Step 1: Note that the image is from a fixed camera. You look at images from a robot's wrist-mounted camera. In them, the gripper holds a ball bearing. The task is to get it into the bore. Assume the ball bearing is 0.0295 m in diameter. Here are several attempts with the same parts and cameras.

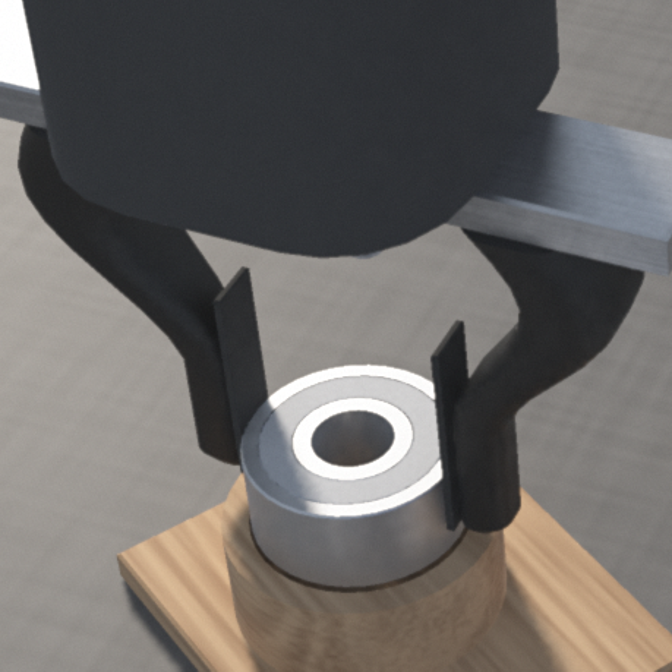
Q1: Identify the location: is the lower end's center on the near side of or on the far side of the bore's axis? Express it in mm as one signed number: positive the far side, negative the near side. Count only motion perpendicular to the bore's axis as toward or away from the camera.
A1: 0.0
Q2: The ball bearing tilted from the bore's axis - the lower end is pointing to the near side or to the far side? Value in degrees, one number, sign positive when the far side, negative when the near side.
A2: 0
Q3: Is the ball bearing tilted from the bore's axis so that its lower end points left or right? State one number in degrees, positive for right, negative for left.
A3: 0
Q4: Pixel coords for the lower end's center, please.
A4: [361, 507]
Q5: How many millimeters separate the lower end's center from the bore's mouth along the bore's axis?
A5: 0.7 mm

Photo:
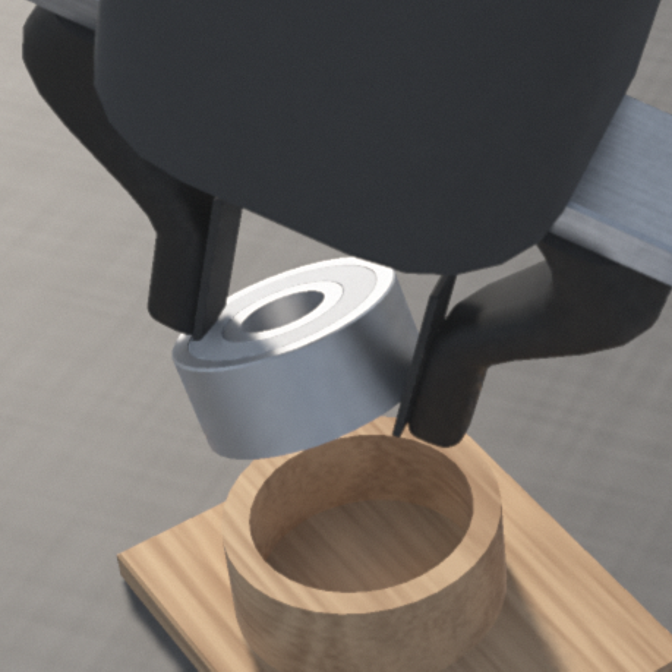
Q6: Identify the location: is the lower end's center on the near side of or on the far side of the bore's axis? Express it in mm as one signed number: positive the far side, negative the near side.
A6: -6.5
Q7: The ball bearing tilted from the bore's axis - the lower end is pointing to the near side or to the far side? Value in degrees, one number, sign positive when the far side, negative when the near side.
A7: -20
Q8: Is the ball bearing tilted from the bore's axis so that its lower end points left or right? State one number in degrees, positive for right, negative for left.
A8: 14
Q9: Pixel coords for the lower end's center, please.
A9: [318, 399]
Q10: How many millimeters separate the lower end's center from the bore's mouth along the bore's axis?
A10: 26.9 mm

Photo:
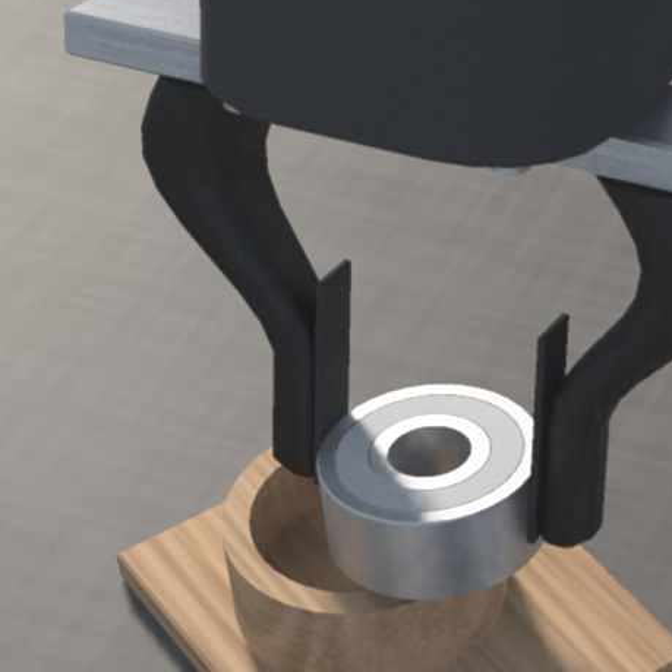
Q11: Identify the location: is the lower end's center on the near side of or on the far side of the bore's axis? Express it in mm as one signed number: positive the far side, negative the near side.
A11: -6.2
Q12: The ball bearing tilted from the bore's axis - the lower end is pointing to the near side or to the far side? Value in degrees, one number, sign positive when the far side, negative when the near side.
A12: -5
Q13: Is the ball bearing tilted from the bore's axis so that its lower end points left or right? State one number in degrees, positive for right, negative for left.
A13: 1
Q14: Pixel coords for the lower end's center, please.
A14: [438, 526]
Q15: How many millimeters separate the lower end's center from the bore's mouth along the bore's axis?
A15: 1.5 mm

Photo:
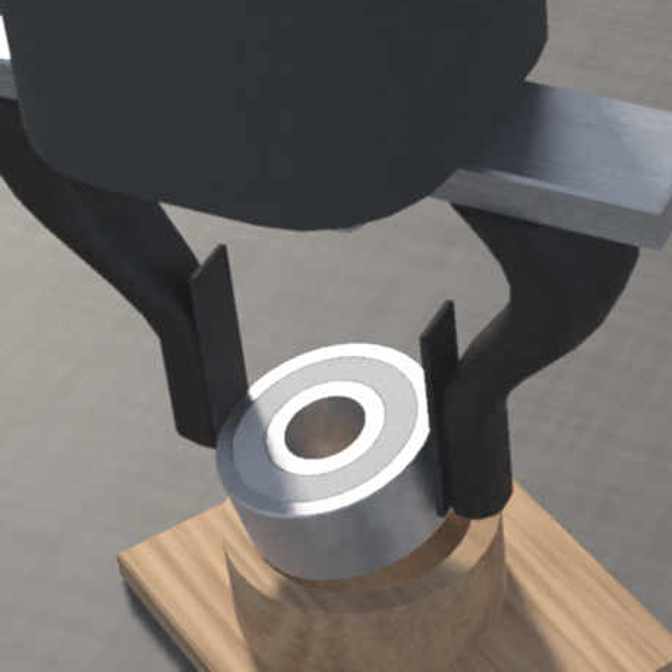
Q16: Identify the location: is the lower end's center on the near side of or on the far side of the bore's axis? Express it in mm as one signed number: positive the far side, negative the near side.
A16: -5.5
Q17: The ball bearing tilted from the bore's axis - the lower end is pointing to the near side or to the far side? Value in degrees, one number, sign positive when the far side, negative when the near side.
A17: 2
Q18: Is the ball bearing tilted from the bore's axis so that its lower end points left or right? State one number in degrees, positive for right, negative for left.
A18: 13
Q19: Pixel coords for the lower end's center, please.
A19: [355, 491]
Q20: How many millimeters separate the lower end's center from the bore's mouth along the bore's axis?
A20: 9.1 mm

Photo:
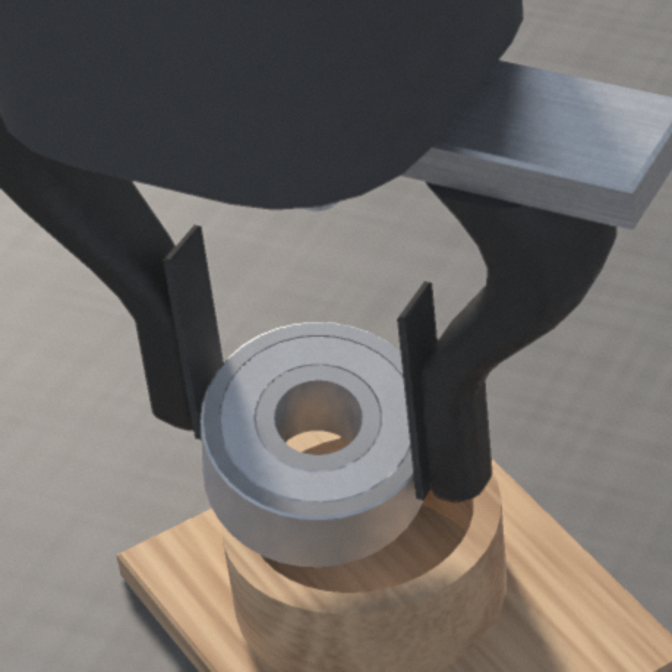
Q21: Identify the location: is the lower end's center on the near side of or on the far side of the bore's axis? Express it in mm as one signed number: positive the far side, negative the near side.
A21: -2.1
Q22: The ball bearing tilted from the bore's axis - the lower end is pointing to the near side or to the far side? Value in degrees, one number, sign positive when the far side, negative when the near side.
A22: 17
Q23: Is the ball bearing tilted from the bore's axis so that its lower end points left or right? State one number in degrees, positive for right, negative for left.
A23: -5
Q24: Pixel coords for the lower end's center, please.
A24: [316, 467]
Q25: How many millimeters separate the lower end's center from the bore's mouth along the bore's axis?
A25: 11.1 mm

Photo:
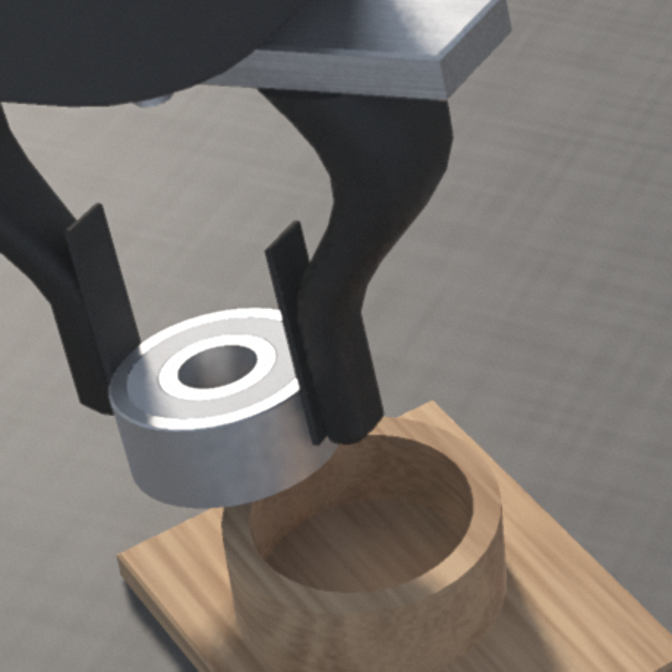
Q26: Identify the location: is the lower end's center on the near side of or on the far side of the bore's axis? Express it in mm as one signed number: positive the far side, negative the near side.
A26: 12.5
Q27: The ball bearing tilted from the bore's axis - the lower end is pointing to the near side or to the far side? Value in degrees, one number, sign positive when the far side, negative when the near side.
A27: -10
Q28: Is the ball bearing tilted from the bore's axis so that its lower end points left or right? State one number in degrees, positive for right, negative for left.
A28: 5
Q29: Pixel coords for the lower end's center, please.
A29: [238, 443]
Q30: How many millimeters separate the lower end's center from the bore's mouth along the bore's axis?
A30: 4.2 mm

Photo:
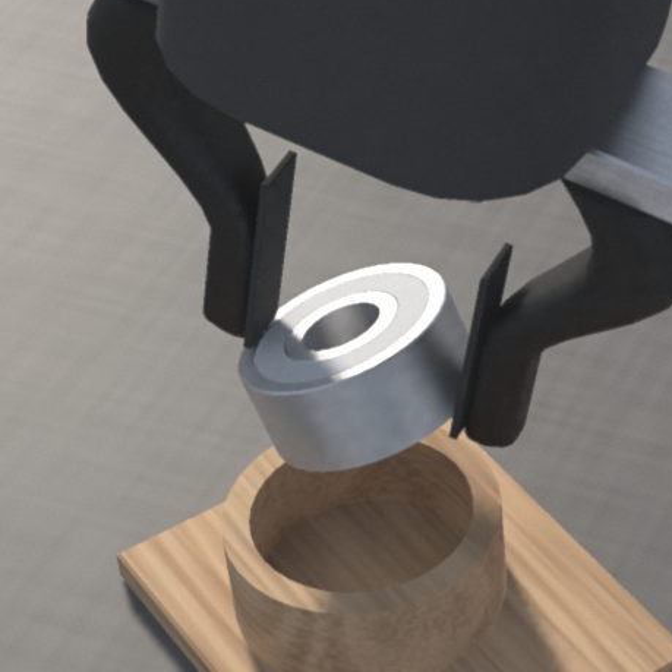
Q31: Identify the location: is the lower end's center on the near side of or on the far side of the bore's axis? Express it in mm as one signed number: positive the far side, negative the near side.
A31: 5.9
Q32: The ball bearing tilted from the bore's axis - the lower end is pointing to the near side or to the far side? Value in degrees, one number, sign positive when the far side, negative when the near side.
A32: -13
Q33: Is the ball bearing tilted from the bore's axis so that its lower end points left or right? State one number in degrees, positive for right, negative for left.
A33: 16
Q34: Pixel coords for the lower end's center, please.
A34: [377, 403]
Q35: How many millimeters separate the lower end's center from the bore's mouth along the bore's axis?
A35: 13.7 mm
